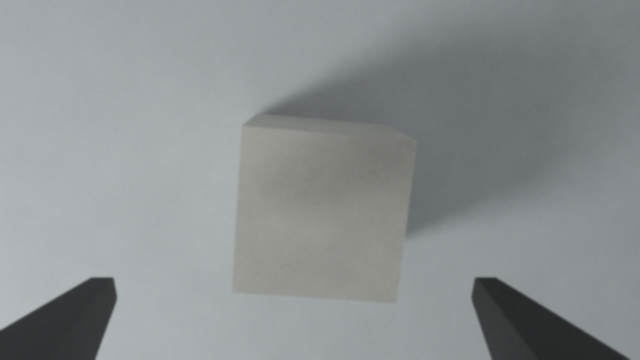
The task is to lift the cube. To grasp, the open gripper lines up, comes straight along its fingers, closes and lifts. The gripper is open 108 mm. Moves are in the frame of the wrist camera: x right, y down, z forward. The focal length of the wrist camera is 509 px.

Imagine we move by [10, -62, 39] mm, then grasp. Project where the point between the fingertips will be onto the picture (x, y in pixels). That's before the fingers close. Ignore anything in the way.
[327, 102]

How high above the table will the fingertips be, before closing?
48 mm

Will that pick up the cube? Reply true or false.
false
